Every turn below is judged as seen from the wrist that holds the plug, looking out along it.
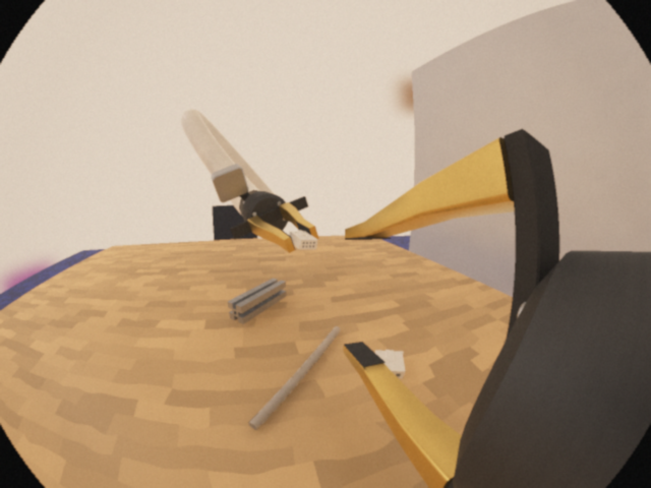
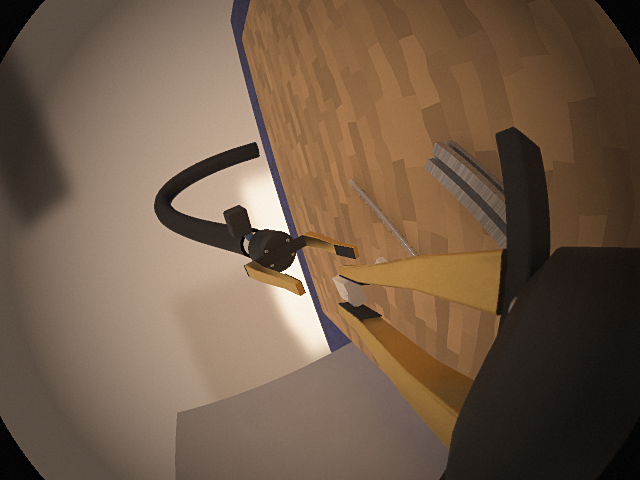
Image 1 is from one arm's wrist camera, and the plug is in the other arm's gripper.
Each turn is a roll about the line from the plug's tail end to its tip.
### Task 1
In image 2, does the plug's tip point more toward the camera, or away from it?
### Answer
Away
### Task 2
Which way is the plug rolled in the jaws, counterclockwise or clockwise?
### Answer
Counterclockwise
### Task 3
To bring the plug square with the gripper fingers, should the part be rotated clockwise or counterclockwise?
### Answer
Clockwise
